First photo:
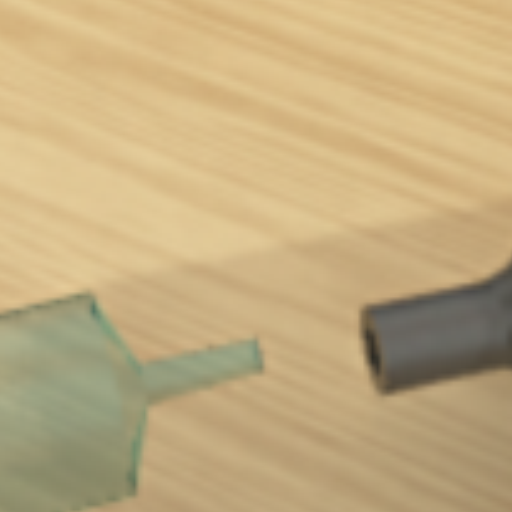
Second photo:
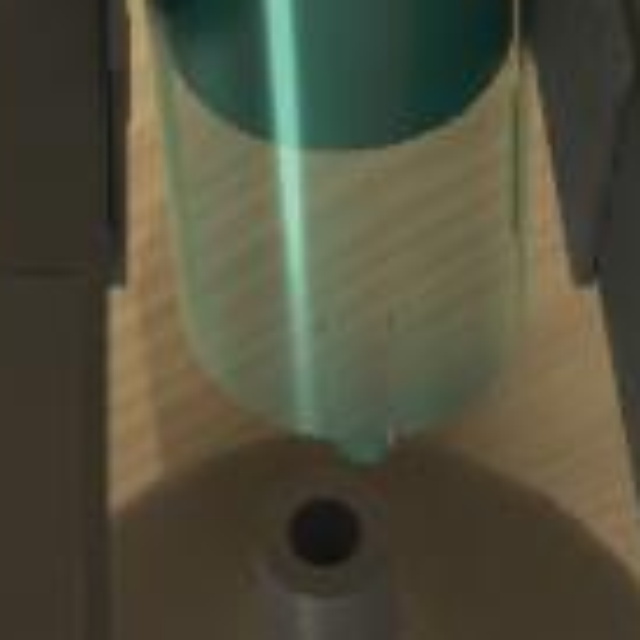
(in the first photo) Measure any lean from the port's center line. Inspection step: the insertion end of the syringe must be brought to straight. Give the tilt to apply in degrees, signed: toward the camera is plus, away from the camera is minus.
-2.2°
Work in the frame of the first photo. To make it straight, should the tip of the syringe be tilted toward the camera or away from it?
The tip should be tilted 2.2° away from the camera.
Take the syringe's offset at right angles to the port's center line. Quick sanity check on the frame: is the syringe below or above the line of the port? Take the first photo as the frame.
Above
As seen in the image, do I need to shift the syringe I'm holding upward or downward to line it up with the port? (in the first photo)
downward
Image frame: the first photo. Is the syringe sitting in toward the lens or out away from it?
out
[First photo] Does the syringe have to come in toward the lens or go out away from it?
in
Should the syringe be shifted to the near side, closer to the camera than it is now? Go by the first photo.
Yes
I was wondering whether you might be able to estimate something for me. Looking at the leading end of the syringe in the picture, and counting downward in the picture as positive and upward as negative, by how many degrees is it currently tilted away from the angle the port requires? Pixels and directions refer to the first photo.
-2.3°
